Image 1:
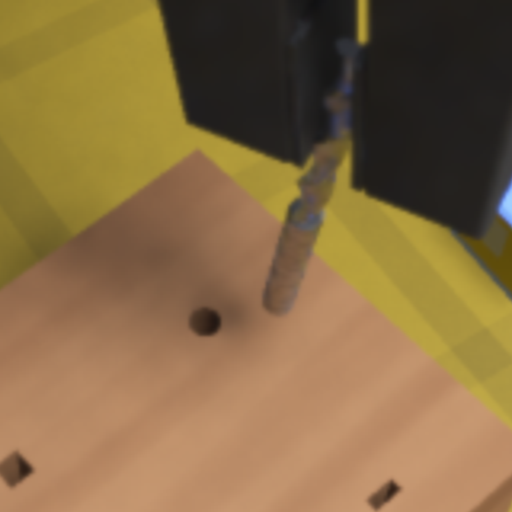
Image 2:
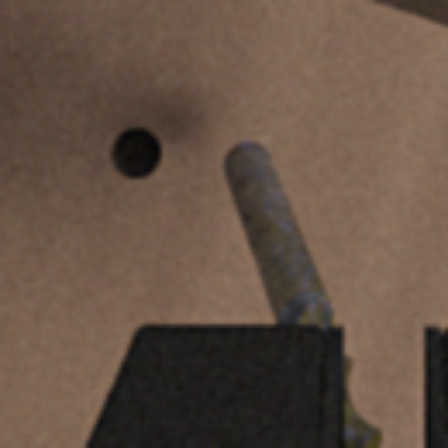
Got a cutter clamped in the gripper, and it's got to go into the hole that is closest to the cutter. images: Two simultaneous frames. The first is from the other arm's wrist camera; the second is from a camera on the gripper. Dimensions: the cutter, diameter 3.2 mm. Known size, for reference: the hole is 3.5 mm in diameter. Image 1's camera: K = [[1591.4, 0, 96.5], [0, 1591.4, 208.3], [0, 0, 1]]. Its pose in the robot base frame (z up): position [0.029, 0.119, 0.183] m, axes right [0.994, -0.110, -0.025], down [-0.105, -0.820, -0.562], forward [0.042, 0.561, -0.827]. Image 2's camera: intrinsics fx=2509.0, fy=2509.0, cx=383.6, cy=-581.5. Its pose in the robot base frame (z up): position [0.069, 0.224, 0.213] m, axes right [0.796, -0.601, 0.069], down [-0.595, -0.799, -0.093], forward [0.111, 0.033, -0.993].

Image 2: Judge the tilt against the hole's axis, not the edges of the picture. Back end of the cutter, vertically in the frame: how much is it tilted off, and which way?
10°, down
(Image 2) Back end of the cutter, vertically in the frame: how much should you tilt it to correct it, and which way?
10°, up
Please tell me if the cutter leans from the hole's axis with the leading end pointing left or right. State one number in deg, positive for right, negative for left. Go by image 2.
-7
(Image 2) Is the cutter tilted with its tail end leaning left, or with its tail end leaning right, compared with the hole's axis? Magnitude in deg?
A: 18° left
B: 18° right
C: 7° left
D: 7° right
D
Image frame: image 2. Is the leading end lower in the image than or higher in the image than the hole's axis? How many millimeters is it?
1.0 mm higher
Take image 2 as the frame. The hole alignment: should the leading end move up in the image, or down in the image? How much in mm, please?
1.0 mm down
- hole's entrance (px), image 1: (204, 322)
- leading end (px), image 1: (277, 301)
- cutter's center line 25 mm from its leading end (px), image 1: (308, 205)
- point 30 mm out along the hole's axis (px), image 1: (215, 150)
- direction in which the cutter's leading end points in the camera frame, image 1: [0.00, 0.37, 0.93]
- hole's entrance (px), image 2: (136, 153)
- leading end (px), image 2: (246, 163)
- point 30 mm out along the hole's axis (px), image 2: (121, 260)
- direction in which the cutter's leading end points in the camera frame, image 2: [-0.19, -0.08, 0.98]
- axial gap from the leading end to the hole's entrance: 8.7 mm
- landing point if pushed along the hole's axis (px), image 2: (244, 137)
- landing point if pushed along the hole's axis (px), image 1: (271, 345)
